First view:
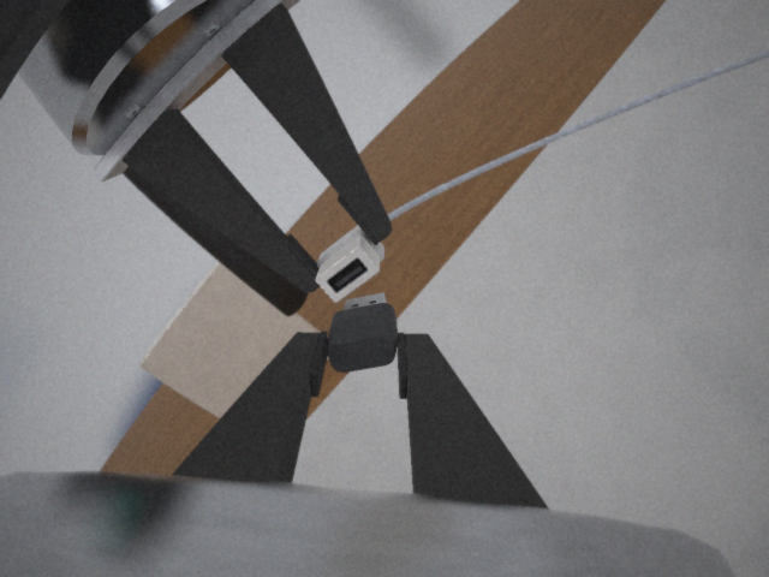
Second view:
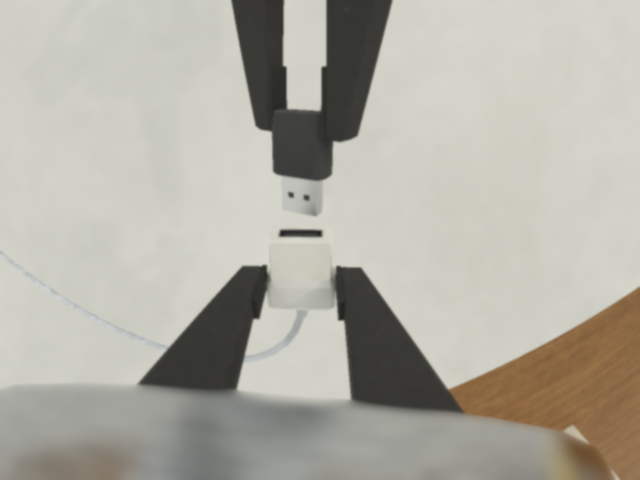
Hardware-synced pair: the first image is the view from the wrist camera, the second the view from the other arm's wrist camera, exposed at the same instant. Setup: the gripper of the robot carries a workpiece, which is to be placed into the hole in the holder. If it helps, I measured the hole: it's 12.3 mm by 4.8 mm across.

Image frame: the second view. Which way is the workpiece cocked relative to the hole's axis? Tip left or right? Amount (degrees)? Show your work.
Tip at (302, 211)
30 mm back along its center line: (302, 114)
If it were straight, that would be at (301, 114)
The difference has a component of 0.4 px right
At about 3.54 px/mm, that's 0.4 / 3.54 = 0.1 mm
Its tail end leans asin(0.1 / 30) = 0° that way
Answer: 0 deg
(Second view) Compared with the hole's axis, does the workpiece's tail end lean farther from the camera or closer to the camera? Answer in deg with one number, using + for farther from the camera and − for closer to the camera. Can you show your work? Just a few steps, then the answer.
If it were straight, the workpiece would be seen about 67° from end-on
It's seen about 67° from end-on
Its tail end leans 67 - 67 = 0°
Answer: 0
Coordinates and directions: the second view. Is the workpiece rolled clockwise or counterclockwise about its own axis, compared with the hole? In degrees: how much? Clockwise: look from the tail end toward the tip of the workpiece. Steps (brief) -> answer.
Across its tip, its midline runs from (285, 207) to (319, 214)
Matched to the hole, that would run from (283, 211) to (321, 211)
So it's rolled about 25° clockwise
Answer: clockwise, 25 deg
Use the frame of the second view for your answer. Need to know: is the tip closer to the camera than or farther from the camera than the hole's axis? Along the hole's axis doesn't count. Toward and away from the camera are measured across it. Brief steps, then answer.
The second view: tip at (302, 211), hole at (300, 233)
The first view: tip at (366, 302), hole at (346, 275)
Let g be the gap along the axis, d the offset away from the second view's camera, and s the offset to the right in the second view
s ≈ 0.5 mm
In the second view it looks 6.8 mm out along the axis: 0.9 g + 0.44 d = 6.8
In the first view it looks 7.6 mm across the axis (right is positive): 0.81 d - 0.59 s = 7.6
Solving: g = 2.8 mm, d = 9.7 mm
Answer: farther
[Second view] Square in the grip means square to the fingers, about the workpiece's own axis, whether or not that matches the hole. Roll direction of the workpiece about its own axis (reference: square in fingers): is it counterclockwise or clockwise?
counterclockwise
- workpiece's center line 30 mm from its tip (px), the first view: (361, 353)
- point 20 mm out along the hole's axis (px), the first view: (340, 302)
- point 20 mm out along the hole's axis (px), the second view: (300, 166)
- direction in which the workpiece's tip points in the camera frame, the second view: [-0.01, 0.89, 0.46]
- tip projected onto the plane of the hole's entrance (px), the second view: (302, 219)
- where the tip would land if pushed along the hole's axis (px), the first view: (366, 298)
